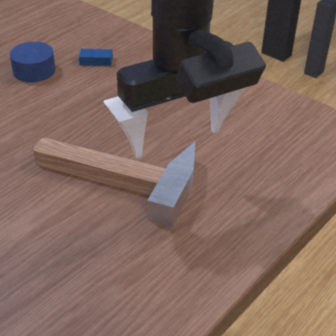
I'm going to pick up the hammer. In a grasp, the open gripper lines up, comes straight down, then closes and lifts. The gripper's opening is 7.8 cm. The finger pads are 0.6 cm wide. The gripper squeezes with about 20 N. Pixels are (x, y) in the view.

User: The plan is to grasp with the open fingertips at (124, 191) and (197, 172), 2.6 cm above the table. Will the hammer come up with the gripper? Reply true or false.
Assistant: false
